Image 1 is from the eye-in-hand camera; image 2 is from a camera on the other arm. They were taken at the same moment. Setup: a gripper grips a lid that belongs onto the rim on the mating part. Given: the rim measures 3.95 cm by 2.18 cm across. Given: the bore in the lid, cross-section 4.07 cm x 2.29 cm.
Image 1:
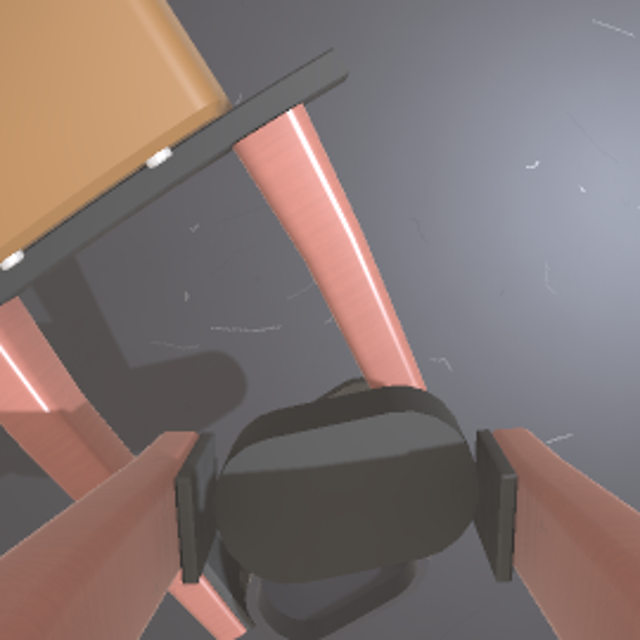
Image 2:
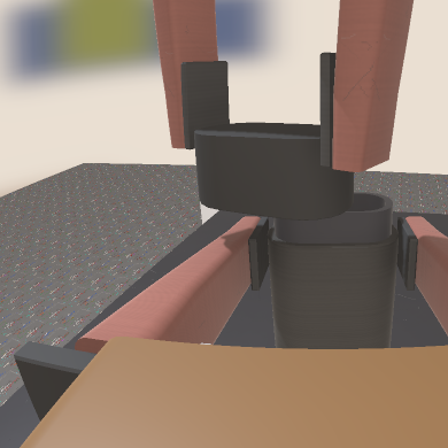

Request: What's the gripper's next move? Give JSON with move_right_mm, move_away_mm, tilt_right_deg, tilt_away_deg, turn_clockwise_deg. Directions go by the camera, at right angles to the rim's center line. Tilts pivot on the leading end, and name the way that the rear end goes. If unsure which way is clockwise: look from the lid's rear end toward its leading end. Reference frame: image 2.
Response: {"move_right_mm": 17.8, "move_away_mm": 21.6, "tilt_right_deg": 0, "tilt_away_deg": 0, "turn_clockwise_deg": -20}
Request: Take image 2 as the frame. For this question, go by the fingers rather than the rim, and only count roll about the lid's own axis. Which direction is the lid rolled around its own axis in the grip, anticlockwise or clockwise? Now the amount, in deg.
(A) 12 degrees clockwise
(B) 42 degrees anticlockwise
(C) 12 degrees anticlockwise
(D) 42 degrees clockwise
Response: C
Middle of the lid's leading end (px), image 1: [346, 464]
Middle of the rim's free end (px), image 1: [336, 582]
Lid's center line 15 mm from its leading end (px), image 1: [346, 491]
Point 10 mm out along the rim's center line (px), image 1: [335, 604]
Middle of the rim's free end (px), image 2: [333, 201]
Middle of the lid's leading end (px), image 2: [274, 199]
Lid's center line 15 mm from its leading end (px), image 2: [272, 146]
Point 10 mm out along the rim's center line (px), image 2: [333, 172]
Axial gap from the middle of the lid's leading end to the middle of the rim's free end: 7.9 mm
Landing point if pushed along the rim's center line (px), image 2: [275, 226]
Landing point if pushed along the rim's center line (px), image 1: [345, 451]
